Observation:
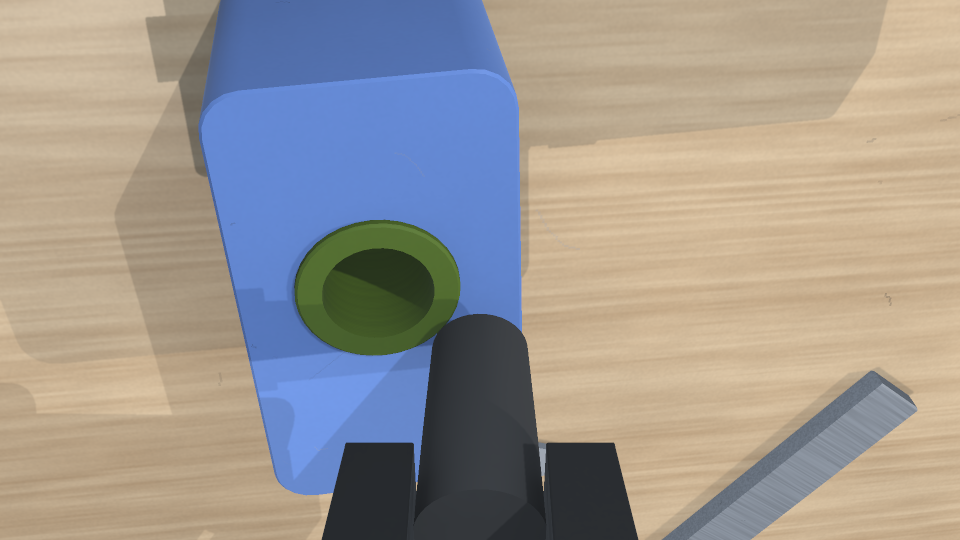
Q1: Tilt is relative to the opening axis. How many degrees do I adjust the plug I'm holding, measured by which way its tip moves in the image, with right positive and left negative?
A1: -8°
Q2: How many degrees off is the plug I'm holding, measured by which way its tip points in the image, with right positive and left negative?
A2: 8°
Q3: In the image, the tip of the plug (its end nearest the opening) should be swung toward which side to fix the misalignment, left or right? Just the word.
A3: left
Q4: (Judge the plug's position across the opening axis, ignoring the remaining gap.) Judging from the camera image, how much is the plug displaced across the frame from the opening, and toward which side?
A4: 13.1 mm toward the right
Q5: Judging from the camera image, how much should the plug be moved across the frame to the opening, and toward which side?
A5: 13.1 mm toward the left
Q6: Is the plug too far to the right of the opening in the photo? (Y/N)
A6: Y
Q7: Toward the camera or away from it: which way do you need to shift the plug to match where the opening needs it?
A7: Toward
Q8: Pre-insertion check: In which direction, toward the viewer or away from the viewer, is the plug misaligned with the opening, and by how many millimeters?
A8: Away from the viewer, 10.1 mm
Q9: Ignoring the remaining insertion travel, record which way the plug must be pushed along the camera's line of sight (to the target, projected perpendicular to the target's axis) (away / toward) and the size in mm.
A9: Toward, 10.1 mm
